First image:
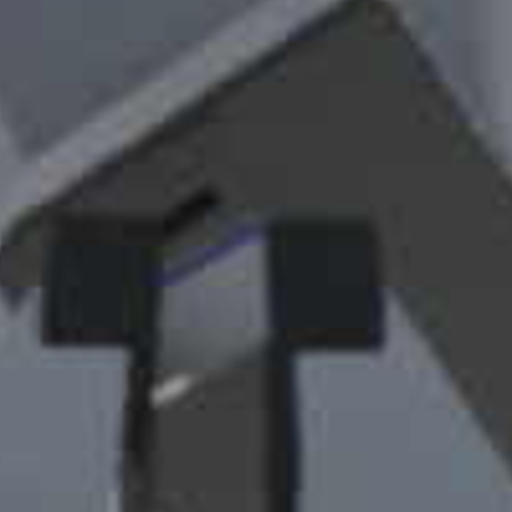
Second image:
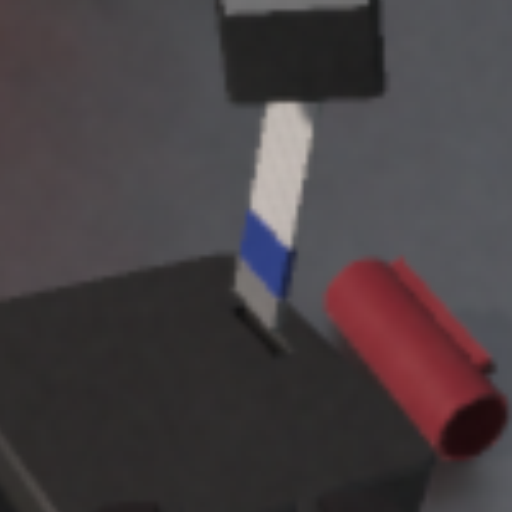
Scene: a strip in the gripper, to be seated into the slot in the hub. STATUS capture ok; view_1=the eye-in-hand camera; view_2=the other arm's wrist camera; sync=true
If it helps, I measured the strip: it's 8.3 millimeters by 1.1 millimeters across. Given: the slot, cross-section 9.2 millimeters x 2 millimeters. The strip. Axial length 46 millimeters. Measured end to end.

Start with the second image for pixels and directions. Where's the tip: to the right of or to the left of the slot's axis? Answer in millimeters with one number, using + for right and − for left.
-0.8
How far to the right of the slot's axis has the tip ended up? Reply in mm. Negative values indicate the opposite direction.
-0.8
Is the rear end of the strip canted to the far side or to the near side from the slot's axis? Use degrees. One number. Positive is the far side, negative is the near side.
0.0
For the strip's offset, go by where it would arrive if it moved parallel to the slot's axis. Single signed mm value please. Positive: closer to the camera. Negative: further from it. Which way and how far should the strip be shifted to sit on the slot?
-3.8
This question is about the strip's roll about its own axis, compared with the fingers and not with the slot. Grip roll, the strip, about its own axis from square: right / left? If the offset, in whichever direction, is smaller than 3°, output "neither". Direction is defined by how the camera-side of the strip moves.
Right
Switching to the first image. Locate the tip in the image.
(214, 245)
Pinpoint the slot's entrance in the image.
(168, 223)
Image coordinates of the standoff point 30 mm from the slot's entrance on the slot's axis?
(159, 287)
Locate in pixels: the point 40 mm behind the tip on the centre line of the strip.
(212, 344)
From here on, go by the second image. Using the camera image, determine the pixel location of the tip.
(257, 308)
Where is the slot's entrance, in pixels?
(260, 328)
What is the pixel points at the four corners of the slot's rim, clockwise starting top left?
(230, 307), (246, 303), (291, 351), (275, 355)
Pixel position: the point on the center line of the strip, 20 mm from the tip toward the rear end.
(288, 140)
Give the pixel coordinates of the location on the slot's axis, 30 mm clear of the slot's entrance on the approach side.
(306, 79)
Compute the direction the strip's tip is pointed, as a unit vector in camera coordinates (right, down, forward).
[-0.07, 0.73, 0.68]
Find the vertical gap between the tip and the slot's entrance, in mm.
5.0 mm
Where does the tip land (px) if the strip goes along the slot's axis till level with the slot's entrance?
(249, 347)
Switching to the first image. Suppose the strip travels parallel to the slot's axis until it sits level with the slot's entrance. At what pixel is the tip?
(214, 236)
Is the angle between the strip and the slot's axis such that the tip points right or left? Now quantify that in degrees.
0.0°
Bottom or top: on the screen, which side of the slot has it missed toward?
bottom
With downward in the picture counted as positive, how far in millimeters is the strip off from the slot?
+1.0 mm
